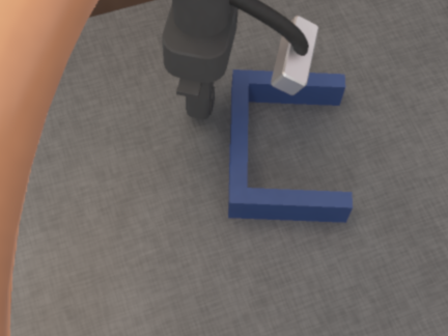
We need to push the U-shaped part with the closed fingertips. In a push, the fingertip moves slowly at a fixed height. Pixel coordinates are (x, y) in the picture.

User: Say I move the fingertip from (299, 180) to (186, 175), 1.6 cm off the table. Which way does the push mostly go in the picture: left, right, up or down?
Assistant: left

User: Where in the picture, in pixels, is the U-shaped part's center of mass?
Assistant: (271, 143)

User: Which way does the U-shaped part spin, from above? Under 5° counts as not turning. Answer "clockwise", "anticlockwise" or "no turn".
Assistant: clockwise
